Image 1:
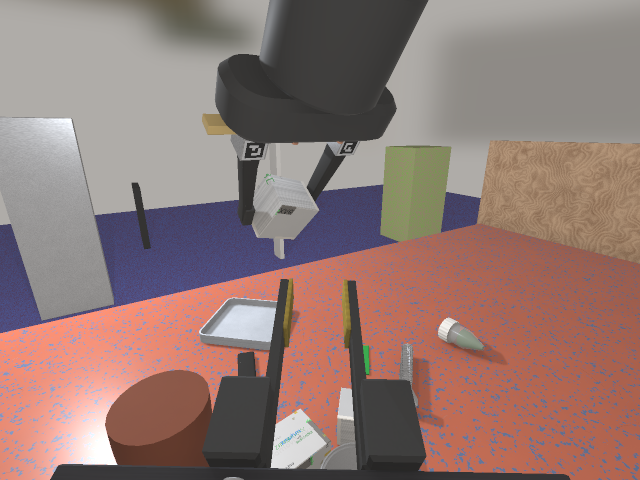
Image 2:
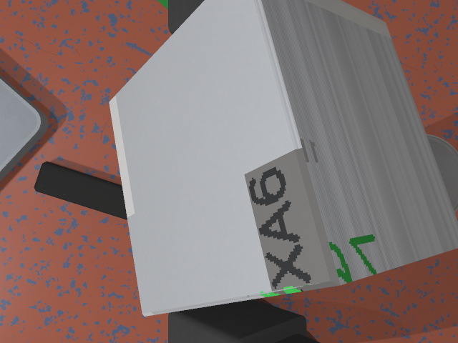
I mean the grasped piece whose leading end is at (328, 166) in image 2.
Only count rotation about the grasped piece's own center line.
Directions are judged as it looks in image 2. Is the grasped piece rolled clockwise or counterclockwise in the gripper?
Counterclockwise
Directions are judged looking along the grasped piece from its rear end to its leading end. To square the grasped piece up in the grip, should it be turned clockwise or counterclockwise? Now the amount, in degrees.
19.1° clockwise
